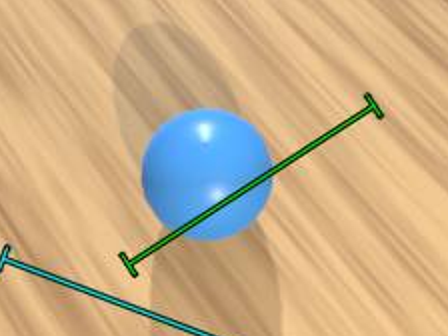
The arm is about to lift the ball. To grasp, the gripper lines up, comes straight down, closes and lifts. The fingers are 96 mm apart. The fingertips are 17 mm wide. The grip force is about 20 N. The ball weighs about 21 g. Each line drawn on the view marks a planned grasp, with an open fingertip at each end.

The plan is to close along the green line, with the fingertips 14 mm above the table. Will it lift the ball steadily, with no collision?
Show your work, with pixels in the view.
Open fingertips: (128, 264) and (373, 106)
Way in: clear.
The fingers overlap it by 27 mm from their tips.
Width at the pads: 39 mm
Once gripped, the pads press on it head-on.
Weight: about 21 g
Center of mass: (207, 173), 9 mm horizontally from the middle of where it's gripped
The pads can hold that.
Answer: Yes
